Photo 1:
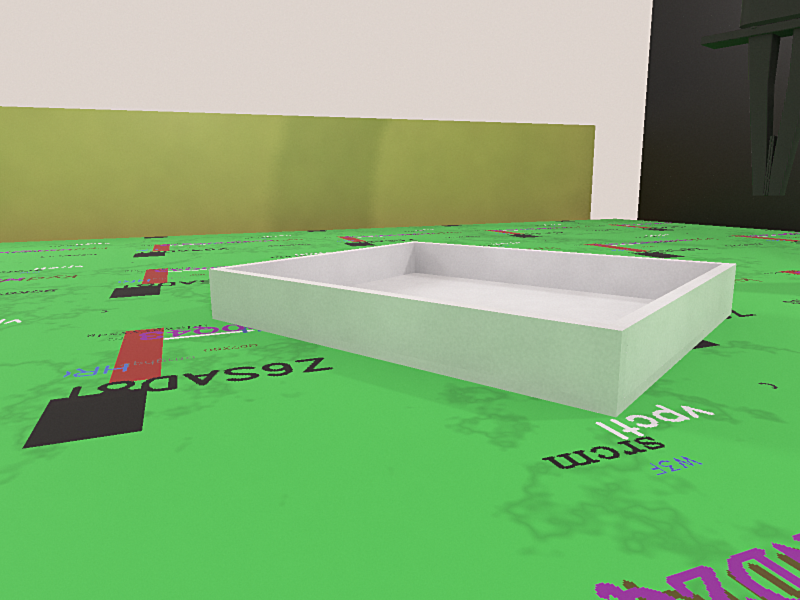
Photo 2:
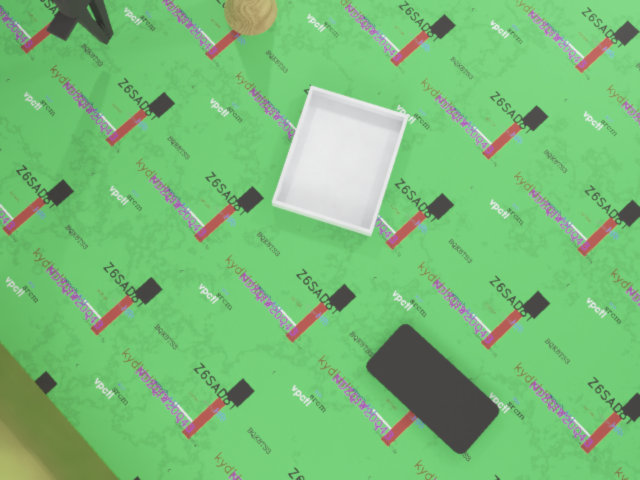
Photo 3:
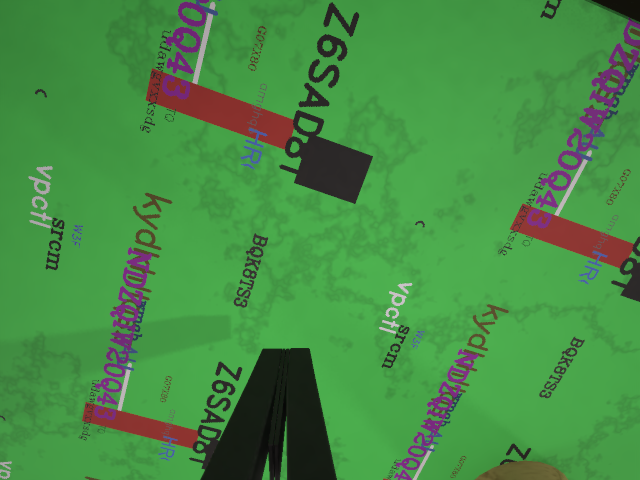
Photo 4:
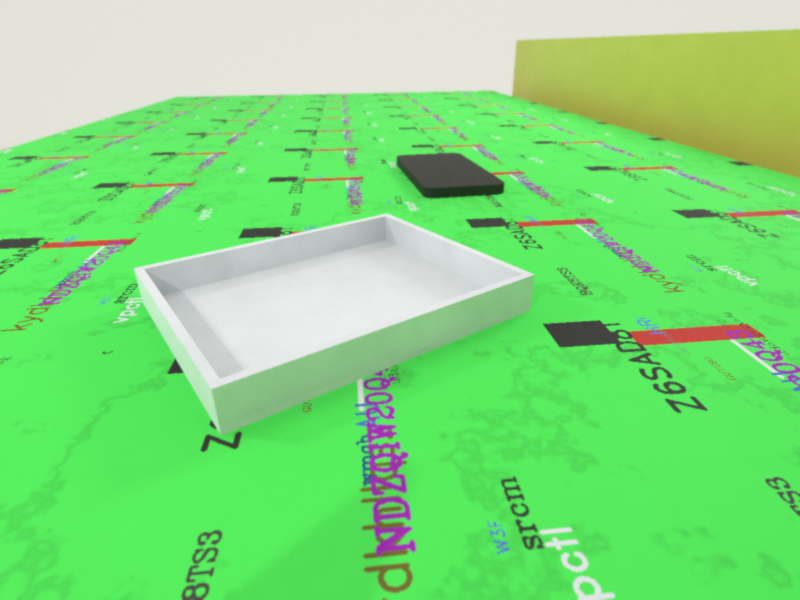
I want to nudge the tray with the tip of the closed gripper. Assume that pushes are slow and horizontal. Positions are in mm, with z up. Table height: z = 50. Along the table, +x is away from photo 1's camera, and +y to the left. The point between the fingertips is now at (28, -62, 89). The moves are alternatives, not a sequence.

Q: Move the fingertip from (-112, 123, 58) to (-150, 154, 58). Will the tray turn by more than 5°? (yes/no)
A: no

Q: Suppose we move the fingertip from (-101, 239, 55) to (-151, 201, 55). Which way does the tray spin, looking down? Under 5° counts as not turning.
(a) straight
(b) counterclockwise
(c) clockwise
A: a

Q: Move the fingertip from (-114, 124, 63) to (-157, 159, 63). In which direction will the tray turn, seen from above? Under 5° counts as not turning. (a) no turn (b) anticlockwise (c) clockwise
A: a

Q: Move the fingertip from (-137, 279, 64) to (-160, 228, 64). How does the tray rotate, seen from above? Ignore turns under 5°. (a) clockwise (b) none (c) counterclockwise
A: b
